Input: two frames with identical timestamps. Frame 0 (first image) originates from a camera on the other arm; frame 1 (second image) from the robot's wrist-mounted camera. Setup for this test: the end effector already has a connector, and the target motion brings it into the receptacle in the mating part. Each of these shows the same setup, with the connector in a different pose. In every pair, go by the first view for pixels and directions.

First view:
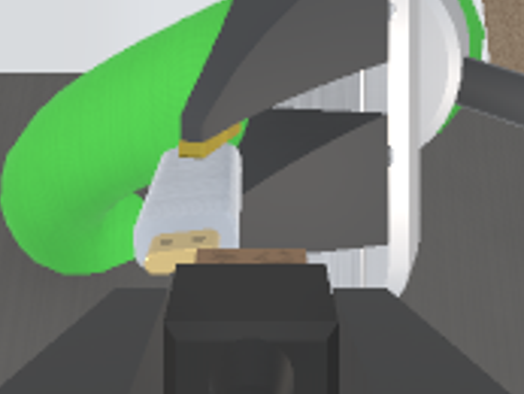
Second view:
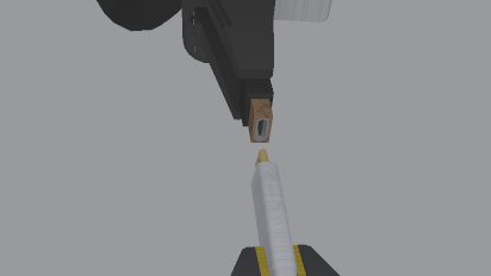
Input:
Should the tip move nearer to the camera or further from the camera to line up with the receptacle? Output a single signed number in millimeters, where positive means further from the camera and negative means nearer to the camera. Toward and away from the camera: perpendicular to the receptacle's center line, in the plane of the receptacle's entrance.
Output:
-0.9
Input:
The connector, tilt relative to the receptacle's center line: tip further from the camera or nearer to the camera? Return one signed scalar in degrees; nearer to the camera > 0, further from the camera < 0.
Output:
0
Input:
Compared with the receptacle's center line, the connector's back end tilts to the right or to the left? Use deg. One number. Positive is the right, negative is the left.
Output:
0
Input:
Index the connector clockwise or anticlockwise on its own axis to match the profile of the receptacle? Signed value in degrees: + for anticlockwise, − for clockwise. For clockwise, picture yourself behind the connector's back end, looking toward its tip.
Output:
+6
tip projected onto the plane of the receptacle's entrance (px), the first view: (178, 276)
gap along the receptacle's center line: 4.6 mm

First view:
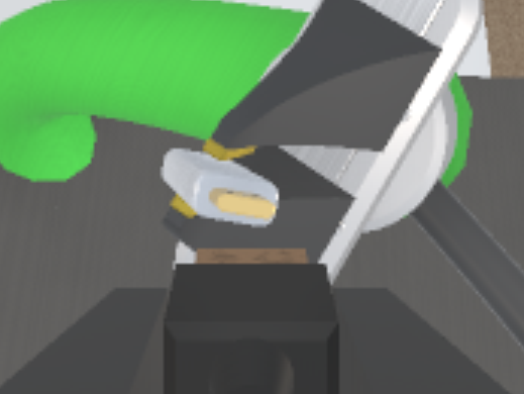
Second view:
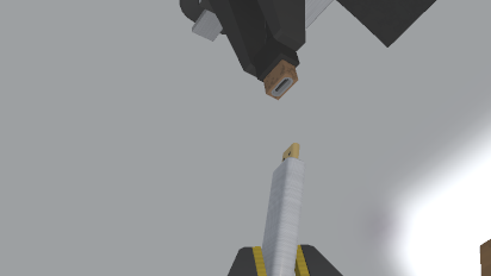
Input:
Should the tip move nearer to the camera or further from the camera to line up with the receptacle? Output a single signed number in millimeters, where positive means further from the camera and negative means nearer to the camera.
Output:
-1.3
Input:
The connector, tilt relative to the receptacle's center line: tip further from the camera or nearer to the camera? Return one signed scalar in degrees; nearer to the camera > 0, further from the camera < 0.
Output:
+8
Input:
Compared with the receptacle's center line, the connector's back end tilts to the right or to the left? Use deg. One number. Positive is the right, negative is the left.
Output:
-12
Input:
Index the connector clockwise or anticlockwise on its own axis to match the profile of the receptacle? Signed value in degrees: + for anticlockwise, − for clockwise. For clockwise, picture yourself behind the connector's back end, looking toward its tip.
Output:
-12
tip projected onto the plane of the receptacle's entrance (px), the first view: (245, 287)
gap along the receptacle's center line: 29.9 mm

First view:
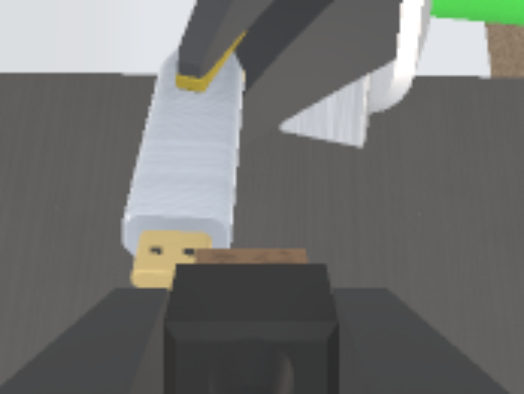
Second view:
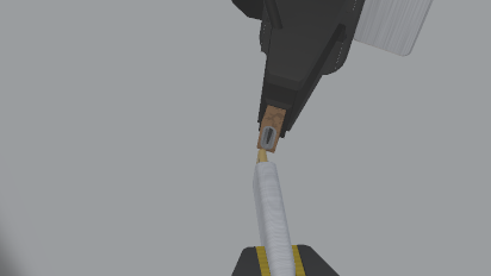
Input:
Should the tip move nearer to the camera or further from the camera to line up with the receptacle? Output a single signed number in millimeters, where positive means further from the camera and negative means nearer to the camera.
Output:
-1.8
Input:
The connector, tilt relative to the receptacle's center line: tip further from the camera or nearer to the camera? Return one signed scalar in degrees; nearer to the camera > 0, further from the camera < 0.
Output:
-21
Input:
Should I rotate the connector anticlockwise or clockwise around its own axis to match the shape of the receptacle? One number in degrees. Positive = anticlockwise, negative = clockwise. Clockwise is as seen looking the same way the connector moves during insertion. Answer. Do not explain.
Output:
-2
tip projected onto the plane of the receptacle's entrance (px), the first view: (168, 283)
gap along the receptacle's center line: 0.6 mm
